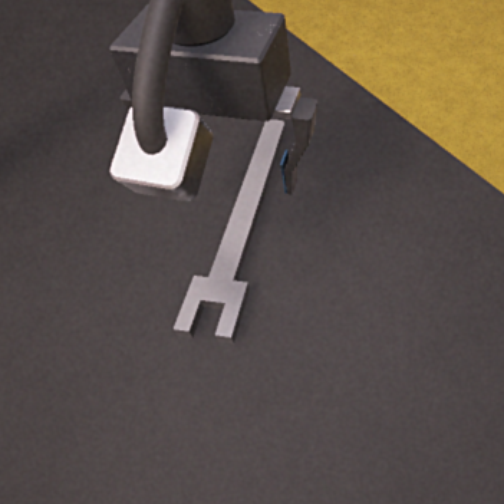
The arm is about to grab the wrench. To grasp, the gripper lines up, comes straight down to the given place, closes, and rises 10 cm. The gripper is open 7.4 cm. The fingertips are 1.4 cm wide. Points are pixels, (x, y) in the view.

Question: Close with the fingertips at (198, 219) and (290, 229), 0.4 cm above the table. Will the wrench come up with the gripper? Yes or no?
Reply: Yes
